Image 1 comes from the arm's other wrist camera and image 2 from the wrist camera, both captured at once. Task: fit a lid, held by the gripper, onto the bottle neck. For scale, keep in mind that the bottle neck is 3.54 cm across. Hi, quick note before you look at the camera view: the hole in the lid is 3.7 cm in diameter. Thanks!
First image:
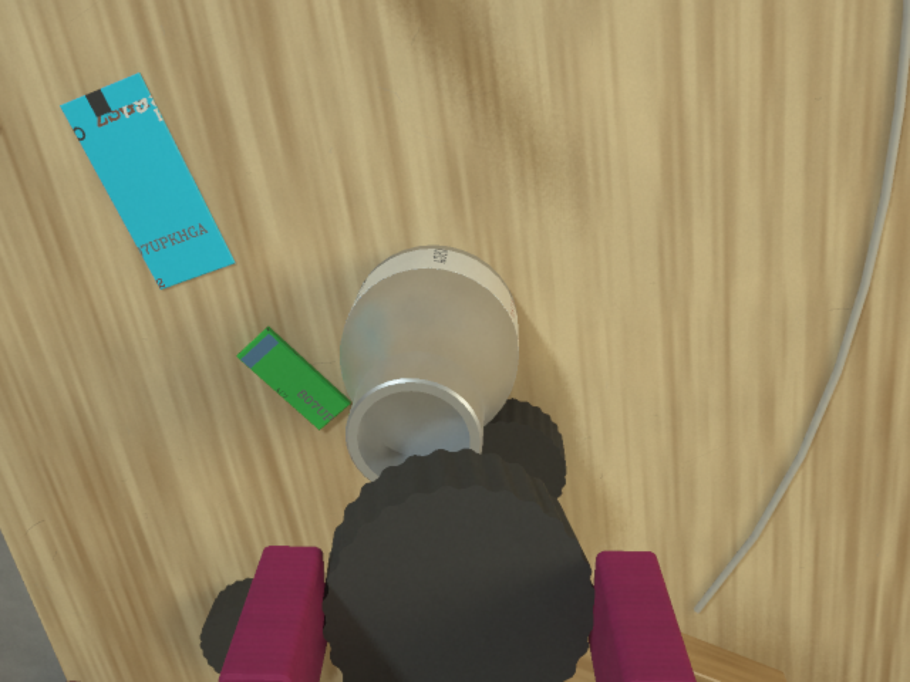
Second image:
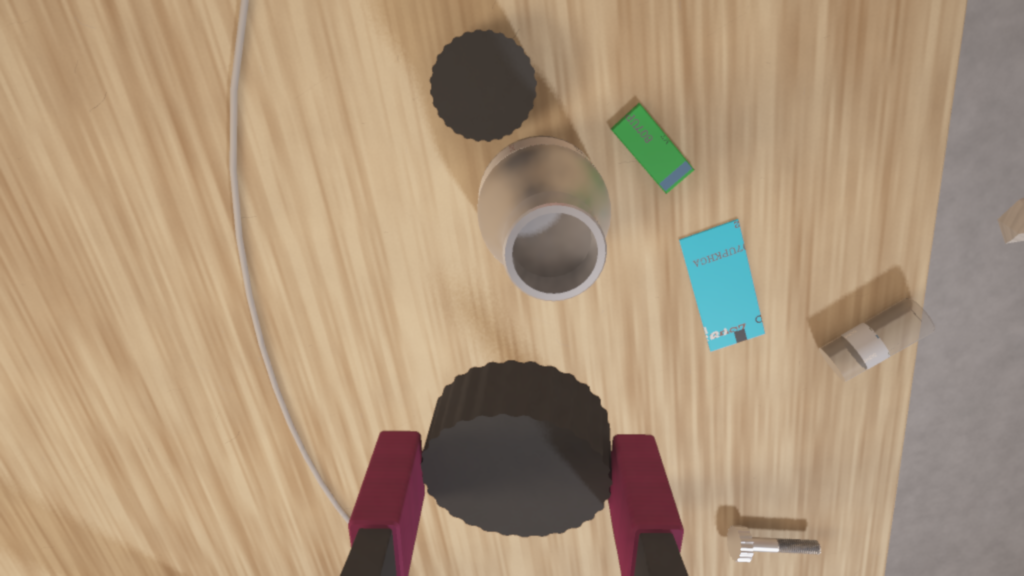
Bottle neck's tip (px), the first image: [413, 441]
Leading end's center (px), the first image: [453, 564]
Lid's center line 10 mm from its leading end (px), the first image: [457, 594]
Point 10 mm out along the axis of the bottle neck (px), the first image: [409, 462]
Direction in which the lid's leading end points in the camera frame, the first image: [-0.08, -0.22, 0.97]
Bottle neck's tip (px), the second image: [555, 254]
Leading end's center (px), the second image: [521, 425]
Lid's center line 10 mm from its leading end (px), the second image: [517, 459]
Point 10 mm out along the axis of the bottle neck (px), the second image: [557, 265]
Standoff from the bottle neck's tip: 69.6 mm
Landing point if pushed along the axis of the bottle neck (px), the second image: [513, 304]
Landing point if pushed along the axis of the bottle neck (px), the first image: [468, 378]

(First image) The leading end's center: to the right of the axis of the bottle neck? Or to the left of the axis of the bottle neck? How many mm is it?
11.6 mm right

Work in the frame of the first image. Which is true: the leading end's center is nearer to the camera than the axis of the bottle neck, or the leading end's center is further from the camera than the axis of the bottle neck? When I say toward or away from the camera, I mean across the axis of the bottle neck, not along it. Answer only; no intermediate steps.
Nearer

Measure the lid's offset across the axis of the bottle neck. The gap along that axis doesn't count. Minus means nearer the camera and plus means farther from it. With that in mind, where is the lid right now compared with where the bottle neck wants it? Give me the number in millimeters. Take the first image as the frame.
-20.0 mm

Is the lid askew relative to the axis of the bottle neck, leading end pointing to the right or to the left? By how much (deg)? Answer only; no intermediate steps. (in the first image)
6° left

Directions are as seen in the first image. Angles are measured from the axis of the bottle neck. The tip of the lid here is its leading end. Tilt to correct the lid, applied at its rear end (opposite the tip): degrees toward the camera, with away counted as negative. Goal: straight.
-13°

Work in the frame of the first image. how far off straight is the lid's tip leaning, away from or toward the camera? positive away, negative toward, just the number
+13°

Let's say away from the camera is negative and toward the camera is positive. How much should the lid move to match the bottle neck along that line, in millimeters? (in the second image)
+16.0 mm

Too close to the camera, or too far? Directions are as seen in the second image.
Too far.

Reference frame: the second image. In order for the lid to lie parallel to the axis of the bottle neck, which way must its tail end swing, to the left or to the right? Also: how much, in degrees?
9° right

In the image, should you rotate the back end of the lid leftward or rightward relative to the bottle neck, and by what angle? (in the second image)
Rightward, 9°
